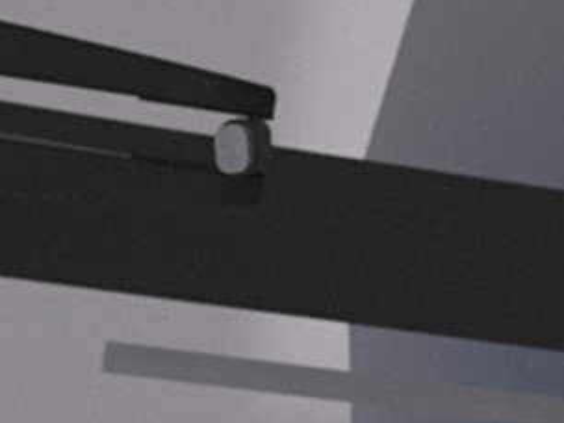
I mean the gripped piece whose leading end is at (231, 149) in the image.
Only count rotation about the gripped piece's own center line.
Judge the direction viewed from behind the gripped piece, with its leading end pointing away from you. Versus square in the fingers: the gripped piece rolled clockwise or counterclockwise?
Clockwise
